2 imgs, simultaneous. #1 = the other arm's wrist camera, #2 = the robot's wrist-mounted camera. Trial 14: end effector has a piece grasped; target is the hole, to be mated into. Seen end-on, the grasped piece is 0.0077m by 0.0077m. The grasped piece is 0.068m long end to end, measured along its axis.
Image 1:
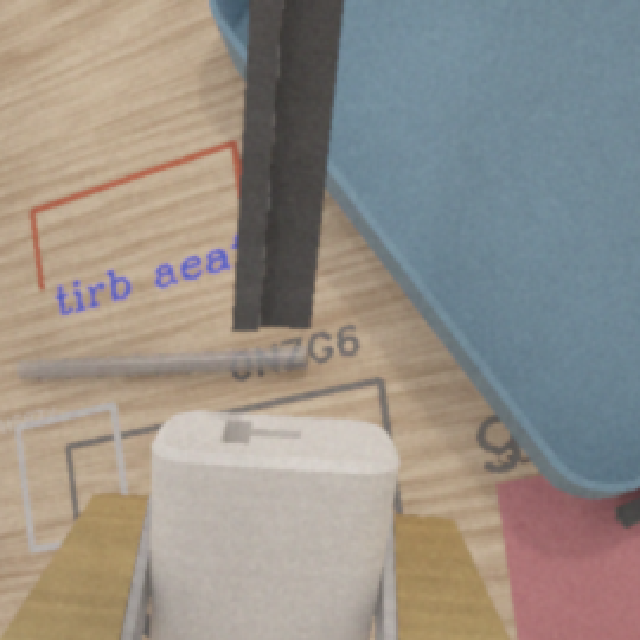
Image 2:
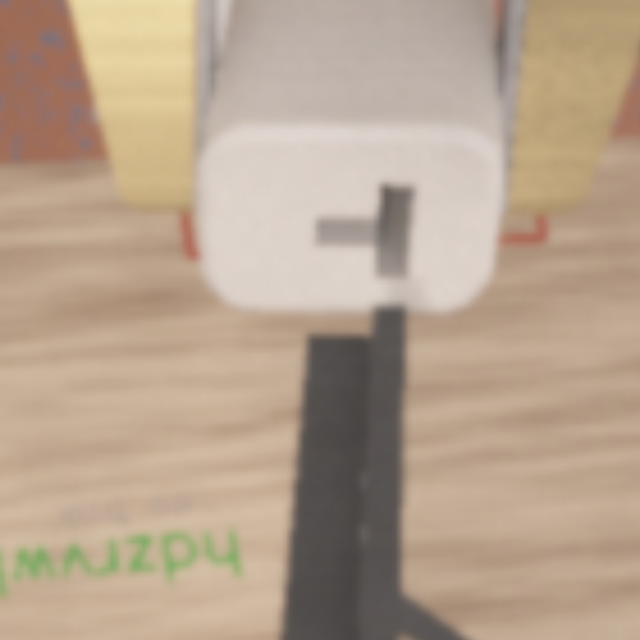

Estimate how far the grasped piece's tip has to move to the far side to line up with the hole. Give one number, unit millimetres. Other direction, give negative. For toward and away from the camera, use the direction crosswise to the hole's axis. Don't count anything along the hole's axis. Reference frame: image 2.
-4
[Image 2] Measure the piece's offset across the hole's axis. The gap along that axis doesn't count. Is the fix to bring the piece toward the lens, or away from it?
Toward the lens, 4 mm.
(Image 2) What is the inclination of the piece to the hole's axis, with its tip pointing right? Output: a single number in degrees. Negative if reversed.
0
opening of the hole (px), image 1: [261, 432]
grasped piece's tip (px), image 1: [272, 326]
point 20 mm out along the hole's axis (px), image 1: [278, 218]
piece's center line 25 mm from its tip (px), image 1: [295, 25]
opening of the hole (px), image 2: [363, 232]
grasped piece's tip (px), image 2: [354, 348]
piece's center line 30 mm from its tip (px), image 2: [340, 599]
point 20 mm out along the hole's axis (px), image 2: [355, 374]
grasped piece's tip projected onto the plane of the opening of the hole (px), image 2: [358, 281]
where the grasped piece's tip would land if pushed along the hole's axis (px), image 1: [264, 421]
